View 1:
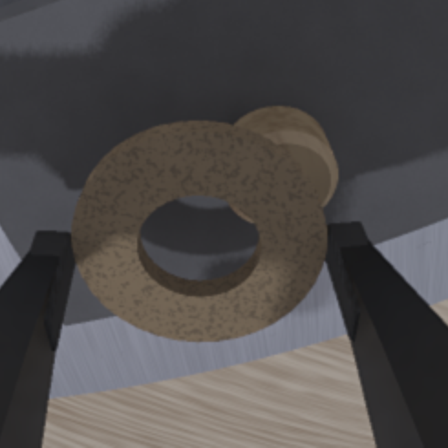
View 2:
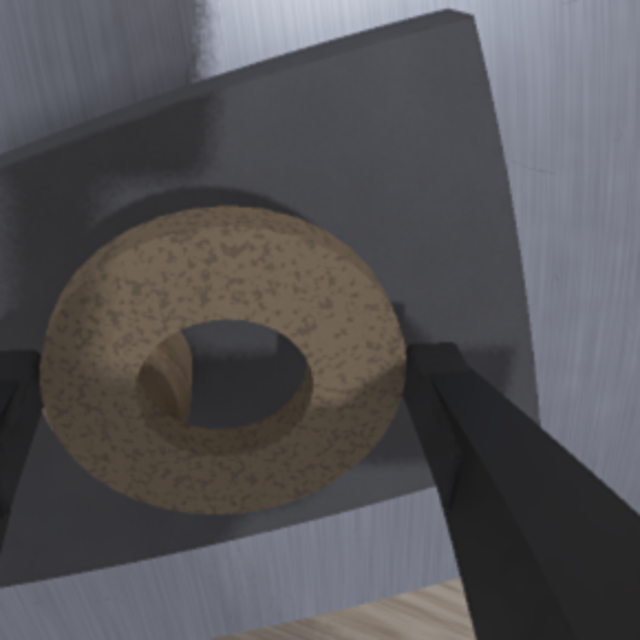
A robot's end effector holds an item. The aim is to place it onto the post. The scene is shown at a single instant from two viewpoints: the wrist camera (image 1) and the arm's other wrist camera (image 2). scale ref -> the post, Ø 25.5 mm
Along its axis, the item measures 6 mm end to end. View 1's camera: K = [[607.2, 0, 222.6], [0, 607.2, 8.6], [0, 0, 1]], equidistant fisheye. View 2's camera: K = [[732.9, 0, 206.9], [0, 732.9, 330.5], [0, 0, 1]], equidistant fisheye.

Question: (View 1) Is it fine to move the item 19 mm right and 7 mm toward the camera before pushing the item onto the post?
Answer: Not yet. Tilt the item's back end 6° away from the camera, pivoting on its leading end. Then make that move, and guide it straight on.
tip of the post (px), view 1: (282, 186)
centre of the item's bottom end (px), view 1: (199, 233)
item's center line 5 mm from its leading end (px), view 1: (199, 245)
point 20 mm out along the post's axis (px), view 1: (297, 244)
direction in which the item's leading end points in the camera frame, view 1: [-0.01, -0.19, 0.98]
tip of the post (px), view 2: (112, 407)
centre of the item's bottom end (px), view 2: (222, 366)
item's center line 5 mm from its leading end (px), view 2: (224, 387)
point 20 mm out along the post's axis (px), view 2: (96, 487)
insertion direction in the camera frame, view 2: [0.01, -0.48, 0.88]
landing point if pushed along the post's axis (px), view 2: (222, 355)
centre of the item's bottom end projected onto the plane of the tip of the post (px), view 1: (199, 224)

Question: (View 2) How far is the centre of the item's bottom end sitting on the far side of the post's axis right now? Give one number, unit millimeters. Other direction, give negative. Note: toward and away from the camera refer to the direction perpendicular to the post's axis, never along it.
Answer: -12
